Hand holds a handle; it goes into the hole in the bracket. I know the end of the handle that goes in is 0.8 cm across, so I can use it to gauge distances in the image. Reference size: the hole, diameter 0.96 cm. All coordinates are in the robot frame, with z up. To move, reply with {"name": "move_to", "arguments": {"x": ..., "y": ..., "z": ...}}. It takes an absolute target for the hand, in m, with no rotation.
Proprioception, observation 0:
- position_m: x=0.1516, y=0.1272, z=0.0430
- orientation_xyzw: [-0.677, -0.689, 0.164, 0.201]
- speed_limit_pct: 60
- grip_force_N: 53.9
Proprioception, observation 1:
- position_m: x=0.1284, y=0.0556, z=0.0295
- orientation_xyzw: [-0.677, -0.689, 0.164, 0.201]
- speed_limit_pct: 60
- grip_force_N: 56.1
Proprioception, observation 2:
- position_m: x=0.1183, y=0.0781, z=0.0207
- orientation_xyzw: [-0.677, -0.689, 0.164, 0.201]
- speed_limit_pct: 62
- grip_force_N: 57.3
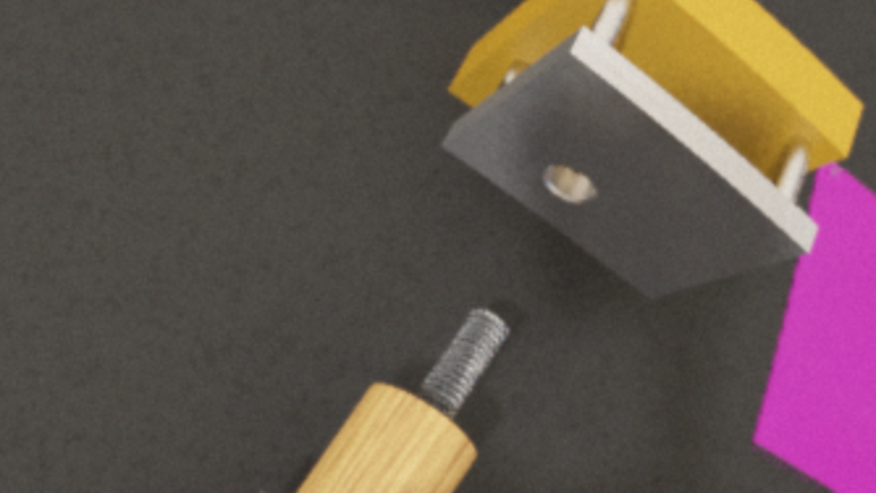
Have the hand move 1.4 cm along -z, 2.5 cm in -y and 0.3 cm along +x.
{"name": "move_to", "arguments": {"x": 0.1213, "y": 0.0531, "z": 0.0067}}
